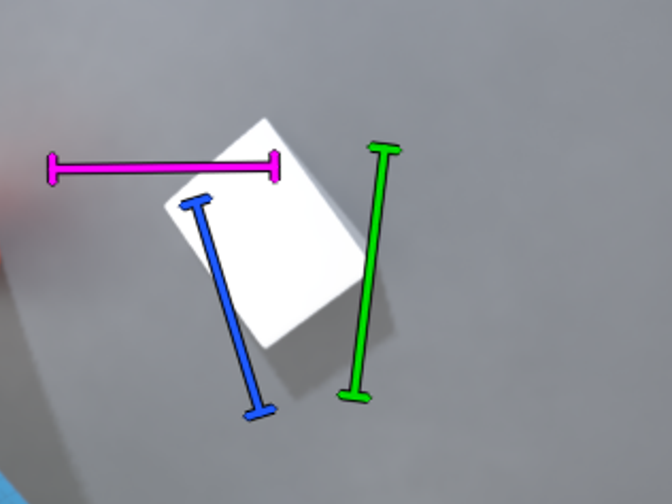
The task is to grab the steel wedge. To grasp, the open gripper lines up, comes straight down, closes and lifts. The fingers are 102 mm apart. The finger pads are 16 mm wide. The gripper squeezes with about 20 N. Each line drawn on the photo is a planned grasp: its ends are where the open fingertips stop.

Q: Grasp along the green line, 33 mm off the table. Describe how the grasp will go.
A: The fingers miss it, and close on air.
